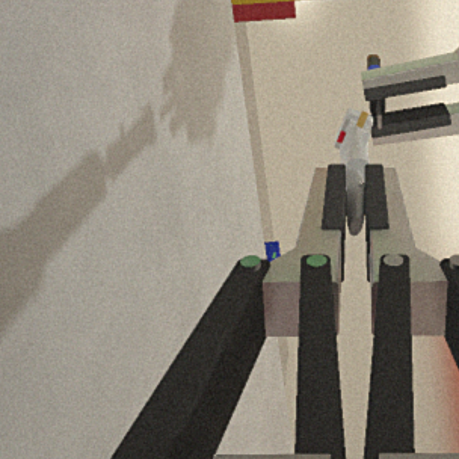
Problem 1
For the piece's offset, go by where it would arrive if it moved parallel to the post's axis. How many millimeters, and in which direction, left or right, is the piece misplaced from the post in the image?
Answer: 11.4 mm, left
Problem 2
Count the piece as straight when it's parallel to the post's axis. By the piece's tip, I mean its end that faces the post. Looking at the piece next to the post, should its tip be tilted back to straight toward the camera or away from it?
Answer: Its tip should be tilted back toward the camera.
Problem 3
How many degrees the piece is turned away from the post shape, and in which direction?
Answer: 22° clockwise
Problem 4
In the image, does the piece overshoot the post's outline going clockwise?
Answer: Yes.
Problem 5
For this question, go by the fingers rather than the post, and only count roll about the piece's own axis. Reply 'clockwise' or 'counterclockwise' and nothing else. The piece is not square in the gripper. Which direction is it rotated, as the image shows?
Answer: clockwise
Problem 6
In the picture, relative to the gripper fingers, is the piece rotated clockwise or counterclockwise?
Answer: It's rotated clockwise.
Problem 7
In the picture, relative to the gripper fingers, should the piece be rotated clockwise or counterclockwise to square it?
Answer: It should be rotated counterclockwise.
